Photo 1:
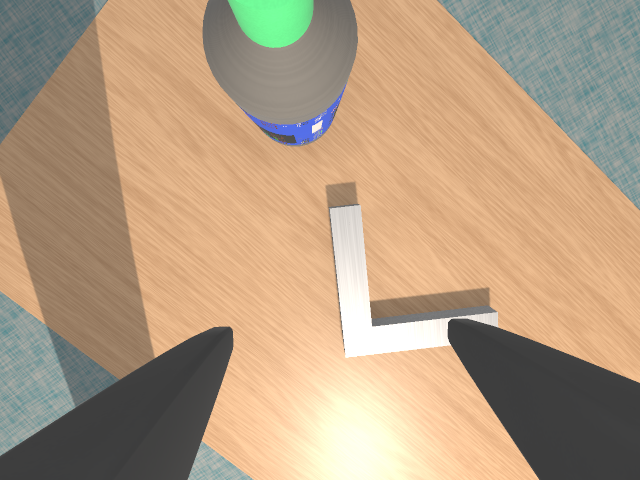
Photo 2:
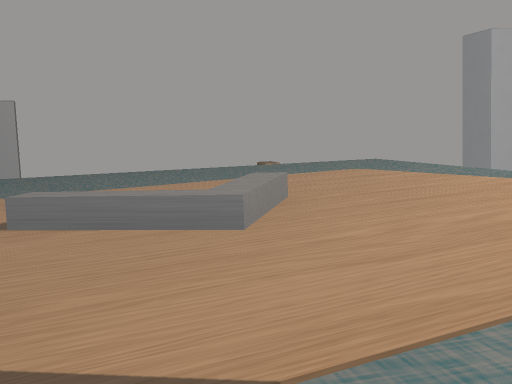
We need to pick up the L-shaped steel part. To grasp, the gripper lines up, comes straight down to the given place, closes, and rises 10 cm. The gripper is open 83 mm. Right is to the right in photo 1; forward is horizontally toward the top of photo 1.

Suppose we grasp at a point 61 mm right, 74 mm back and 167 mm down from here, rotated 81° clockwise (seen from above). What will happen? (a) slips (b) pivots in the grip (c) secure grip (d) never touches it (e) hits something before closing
c
